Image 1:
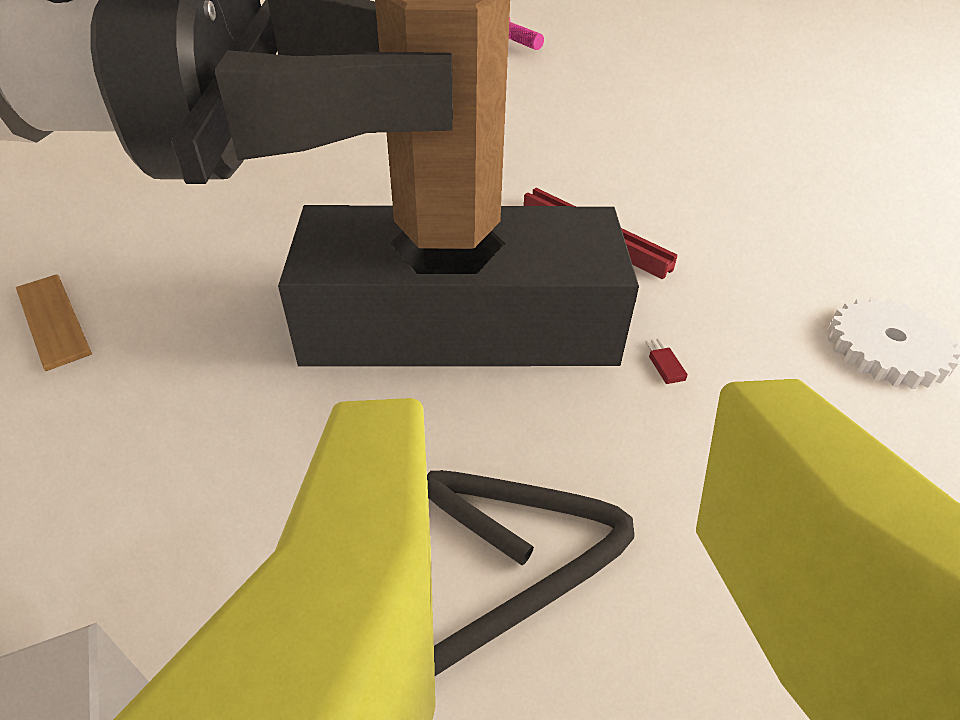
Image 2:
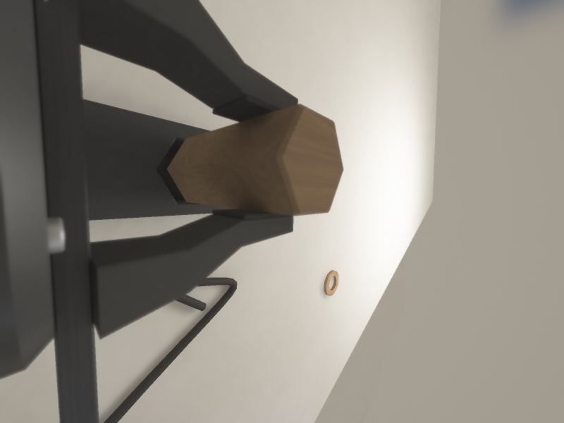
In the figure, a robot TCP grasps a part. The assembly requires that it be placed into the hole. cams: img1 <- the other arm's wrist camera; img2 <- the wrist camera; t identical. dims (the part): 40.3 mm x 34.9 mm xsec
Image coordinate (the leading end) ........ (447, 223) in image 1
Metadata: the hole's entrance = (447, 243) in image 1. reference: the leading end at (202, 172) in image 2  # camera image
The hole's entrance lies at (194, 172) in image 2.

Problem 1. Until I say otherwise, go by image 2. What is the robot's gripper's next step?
It's lined up and straight, so slide it straight in.
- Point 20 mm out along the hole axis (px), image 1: (446, 197)
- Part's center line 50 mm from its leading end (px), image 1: (444, 93)
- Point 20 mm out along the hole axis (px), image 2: (211, 171)
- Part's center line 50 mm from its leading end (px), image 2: (257, 168)
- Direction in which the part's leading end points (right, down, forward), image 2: [-0.74, -0.09, 0.67]
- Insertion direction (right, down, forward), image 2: [-0.74, -0.09, 0.67]
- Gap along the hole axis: 8.8 mm
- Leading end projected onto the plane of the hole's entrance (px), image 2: (195, 172)
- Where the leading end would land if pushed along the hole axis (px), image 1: (447, 243)
